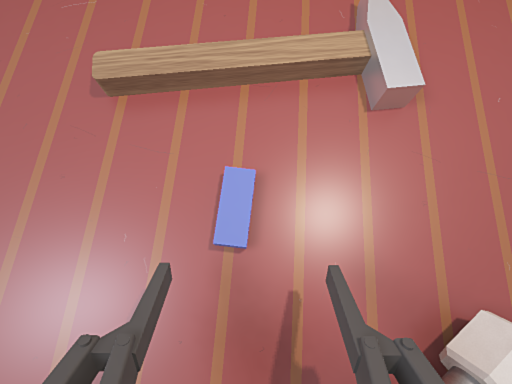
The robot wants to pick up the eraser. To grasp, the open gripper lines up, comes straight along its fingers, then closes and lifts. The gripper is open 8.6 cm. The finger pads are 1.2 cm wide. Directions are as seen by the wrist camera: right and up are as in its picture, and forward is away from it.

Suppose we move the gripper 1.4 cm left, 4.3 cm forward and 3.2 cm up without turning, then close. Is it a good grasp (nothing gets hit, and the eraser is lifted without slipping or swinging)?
Yes.
